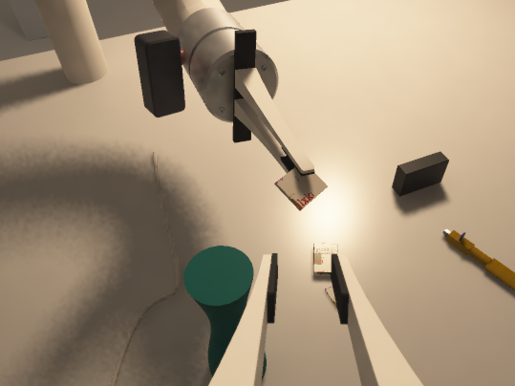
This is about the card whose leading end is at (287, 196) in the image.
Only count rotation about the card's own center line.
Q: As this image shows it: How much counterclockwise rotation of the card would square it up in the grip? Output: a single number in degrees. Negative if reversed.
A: +25
